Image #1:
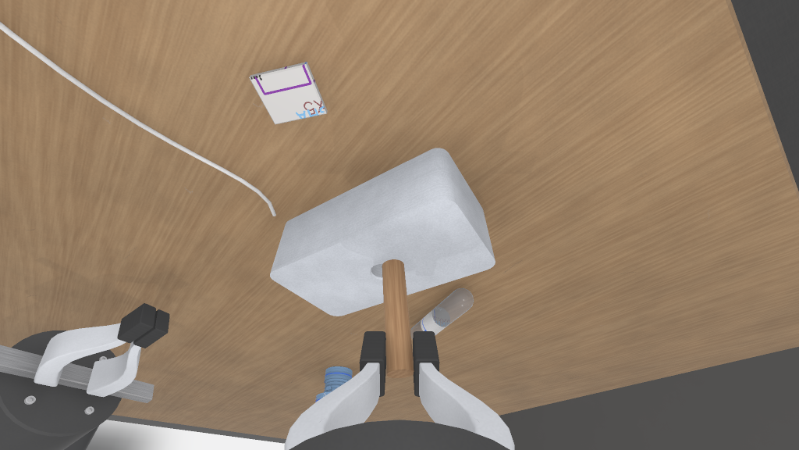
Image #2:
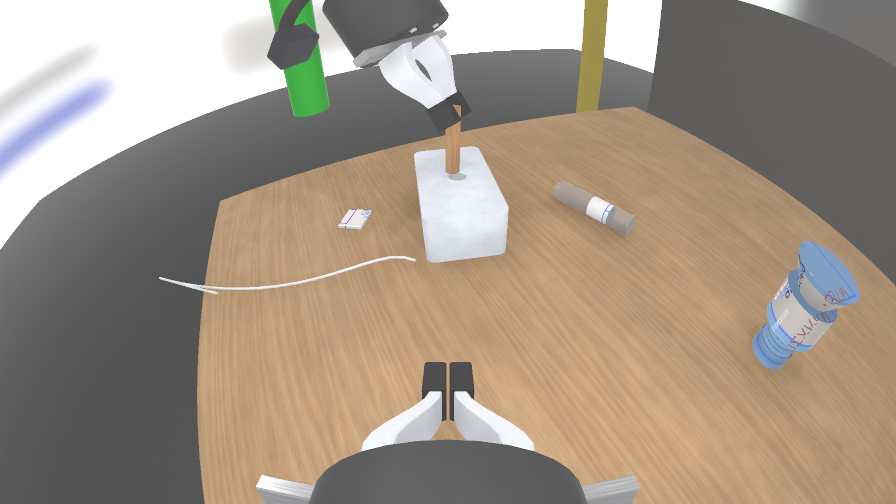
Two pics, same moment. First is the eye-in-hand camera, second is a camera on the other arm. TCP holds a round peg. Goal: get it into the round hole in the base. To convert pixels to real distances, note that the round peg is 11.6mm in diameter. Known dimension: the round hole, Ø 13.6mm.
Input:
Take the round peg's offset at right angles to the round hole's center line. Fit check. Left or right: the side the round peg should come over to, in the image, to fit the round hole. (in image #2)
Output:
Right

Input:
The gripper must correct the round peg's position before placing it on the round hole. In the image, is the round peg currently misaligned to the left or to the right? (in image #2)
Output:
To the left

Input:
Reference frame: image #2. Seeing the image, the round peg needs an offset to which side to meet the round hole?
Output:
The right

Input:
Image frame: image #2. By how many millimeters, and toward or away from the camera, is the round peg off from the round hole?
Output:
7.4 mm away from the camera.

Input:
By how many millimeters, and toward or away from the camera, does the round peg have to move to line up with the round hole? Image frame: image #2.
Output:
7.4 mm toward the camera.

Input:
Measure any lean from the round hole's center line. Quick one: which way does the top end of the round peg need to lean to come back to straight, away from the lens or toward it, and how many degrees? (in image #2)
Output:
Toward the lens, 3°

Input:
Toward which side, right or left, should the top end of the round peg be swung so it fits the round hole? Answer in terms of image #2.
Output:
left

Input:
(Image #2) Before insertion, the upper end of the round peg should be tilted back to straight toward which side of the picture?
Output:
Left
